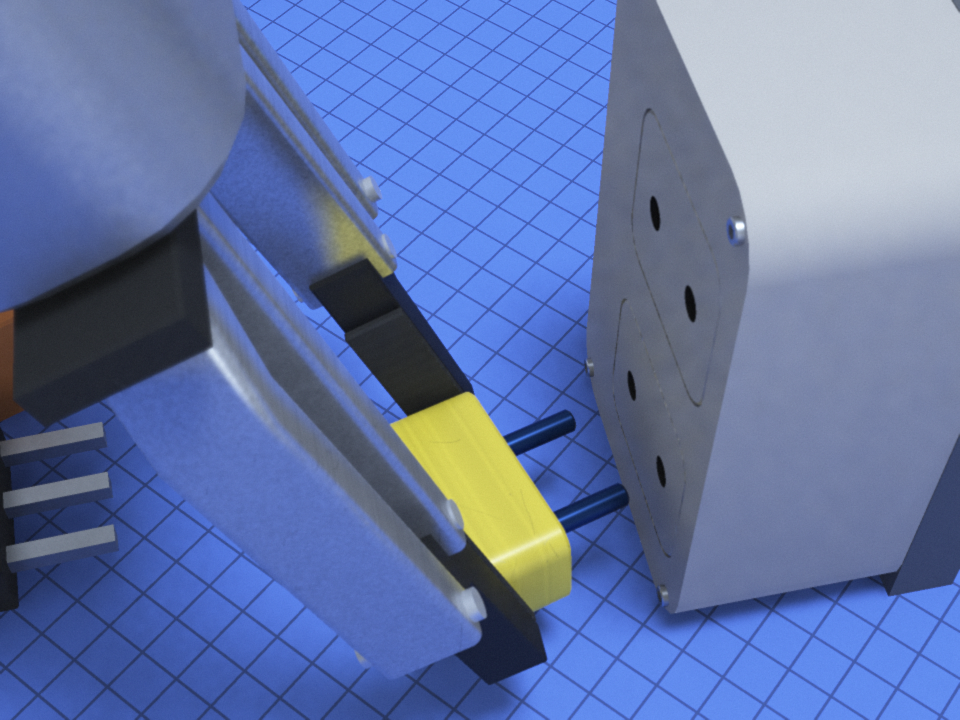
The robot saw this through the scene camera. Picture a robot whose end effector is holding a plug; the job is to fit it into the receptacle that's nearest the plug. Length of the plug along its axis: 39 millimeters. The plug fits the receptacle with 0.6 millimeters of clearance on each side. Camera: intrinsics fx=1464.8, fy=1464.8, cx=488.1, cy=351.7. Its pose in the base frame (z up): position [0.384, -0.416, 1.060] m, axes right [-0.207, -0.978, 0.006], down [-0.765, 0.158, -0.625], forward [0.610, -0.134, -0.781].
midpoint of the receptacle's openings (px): (646, 427)
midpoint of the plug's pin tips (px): (597, 455)
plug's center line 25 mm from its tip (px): (472, 510)
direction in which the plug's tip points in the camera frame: [0.89, -0.37, 0.27]
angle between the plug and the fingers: 70 degrees
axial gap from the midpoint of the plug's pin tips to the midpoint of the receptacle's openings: 8.5 mm
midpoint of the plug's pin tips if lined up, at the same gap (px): (599, 435)
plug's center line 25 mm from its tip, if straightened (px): (460, 479)
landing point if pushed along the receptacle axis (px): (643, 447)
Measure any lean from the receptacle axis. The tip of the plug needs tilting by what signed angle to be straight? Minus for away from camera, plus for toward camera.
+7°
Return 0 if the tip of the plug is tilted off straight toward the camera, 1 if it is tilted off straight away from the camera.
1
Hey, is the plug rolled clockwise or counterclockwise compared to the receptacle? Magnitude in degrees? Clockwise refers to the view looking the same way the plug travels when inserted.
counterclockwise, 4 degrees
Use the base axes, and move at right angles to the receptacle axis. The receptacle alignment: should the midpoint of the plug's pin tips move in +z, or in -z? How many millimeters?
+z, 5.9 mm
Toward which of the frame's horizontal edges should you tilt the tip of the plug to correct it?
Toward the bottom edge
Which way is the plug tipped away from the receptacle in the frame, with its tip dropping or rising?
rising
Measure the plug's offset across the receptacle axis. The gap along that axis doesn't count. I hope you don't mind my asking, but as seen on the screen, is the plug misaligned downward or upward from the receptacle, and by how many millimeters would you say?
Downward, 3.4 mm
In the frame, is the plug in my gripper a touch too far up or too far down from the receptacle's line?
down
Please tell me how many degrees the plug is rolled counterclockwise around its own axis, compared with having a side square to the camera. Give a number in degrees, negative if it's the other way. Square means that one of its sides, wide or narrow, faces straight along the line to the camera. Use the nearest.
+34
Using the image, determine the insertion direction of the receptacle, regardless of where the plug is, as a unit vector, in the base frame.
[0.00, -1.00, 0.00]
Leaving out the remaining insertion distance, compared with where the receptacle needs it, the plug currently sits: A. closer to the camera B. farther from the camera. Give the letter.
B
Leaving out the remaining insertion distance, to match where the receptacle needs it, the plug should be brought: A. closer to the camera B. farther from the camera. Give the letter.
A
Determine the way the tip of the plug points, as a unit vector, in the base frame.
[0.26, -0.97, 0.03]
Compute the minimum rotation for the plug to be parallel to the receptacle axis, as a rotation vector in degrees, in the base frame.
[2, 0, -15]
